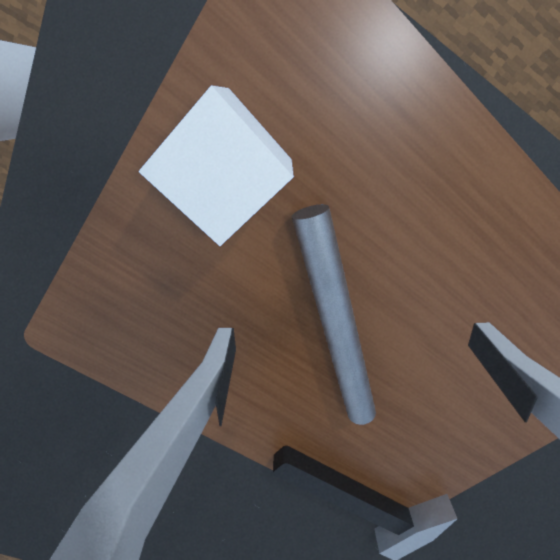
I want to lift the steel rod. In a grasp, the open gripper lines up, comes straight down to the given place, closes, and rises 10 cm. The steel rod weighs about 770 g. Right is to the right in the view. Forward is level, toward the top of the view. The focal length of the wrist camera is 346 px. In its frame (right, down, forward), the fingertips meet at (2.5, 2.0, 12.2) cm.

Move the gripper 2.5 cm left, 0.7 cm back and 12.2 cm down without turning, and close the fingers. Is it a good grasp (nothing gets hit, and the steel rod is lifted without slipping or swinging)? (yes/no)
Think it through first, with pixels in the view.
Open fingertips: (222, 236) and (344, 233)
Their height above the table: 1.4 cm
Way in: clear.
The fingers overlap it by 1.1 cm from their tips.
Width at the pads: 2.9 cm
Once gripped, the pads press on it about 20° from head-on.
Weight: about 770 g
Center of mass: (339, 328), 8.2 cm horizontally from the middle of where it's gripped
That's more twist than the pads can resist.
Answer: no

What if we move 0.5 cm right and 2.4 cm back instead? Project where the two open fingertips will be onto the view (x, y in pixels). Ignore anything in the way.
(252, 387) and (469, 384)

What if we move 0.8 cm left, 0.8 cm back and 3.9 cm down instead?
(230, 300) and (408, 296)
